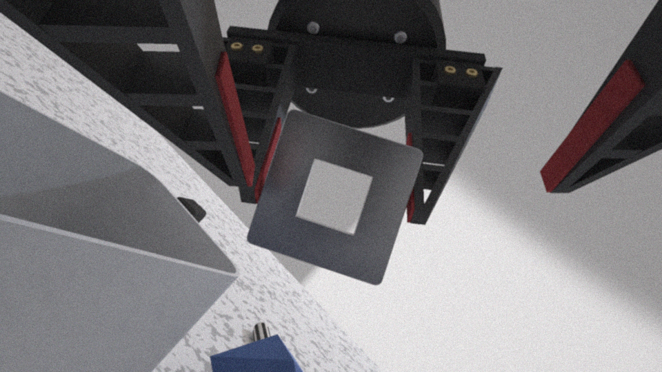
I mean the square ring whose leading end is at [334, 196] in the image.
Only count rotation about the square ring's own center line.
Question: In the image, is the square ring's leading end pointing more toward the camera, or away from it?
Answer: Toward
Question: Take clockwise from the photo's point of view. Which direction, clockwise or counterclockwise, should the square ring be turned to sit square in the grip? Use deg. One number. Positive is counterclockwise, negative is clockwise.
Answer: +11
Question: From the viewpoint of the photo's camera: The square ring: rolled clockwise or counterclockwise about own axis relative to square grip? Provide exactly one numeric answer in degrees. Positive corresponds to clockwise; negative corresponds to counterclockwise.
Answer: +11
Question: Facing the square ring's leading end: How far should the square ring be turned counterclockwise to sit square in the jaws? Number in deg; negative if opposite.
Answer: +11
